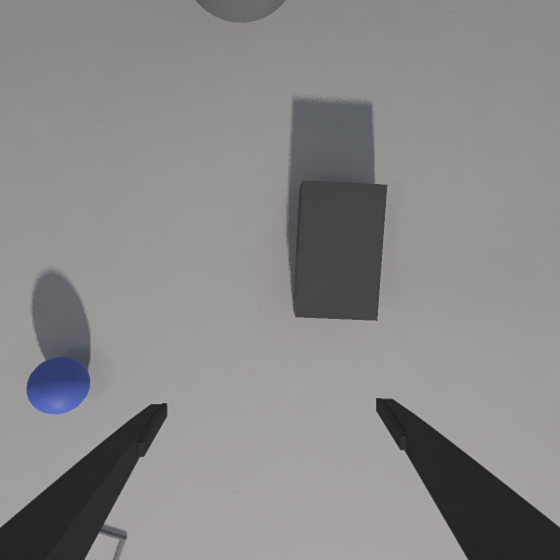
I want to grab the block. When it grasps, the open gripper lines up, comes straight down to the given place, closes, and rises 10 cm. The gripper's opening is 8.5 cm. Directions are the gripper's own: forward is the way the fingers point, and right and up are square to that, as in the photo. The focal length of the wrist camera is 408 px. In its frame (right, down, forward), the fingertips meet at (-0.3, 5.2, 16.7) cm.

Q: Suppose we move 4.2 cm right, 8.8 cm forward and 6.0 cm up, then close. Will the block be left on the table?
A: No
